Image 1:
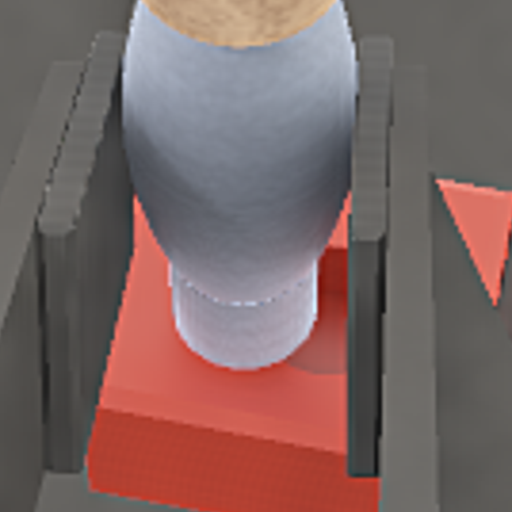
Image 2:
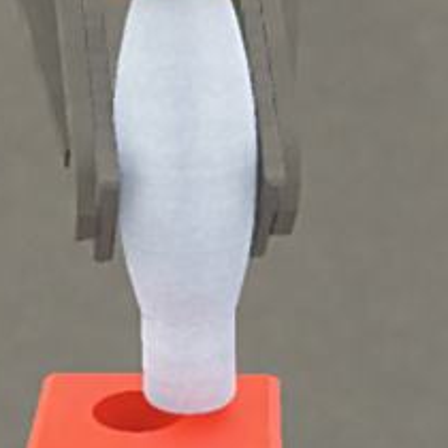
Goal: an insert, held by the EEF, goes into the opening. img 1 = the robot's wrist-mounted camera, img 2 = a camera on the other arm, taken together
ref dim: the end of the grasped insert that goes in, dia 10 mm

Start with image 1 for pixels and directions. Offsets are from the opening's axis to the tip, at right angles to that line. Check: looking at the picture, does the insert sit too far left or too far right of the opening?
Too far left
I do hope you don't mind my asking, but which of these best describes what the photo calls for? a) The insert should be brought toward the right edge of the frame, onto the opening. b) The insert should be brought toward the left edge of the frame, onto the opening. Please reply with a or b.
a
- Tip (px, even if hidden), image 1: x=244, y=306
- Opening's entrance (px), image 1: x=328, y=309
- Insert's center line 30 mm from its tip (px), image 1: x=241, y=82
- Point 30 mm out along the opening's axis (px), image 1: x=336, y=82
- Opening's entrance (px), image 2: x=138, y=410
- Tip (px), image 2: x=190, y=394
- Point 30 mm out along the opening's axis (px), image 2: x=128, y=139
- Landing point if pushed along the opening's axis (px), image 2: x=190, y=404
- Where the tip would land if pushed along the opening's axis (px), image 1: x=244, y=315
